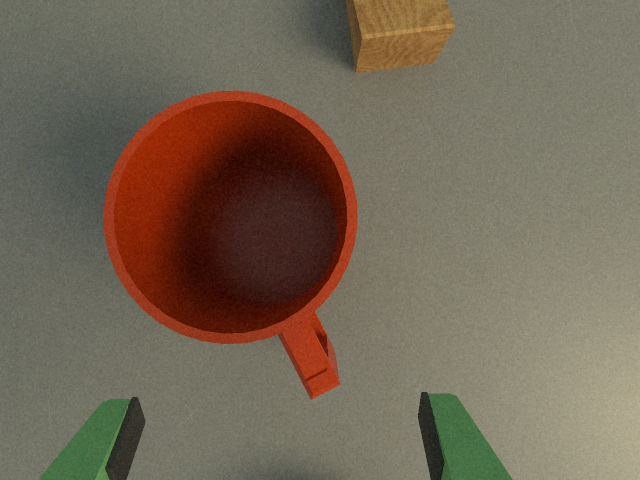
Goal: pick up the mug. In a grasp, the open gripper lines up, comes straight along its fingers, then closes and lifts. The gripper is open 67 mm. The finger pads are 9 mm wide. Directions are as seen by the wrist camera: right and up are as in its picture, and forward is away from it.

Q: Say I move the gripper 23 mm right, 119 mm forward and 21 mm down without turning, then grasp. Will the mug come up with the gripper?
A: No

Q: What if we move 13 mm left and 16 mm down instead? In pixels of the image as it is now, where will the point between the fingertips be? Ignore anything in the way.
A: [228, 473]

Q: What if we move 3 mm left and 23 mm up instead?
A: [270, 311]

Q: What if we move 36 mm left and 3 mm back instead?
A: [128, 410]

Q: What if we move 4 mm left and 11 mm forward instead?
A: [268, 391]

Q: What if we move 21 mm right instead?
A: [367, 406]

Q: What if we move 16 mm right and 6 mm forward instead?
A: [344, 397]
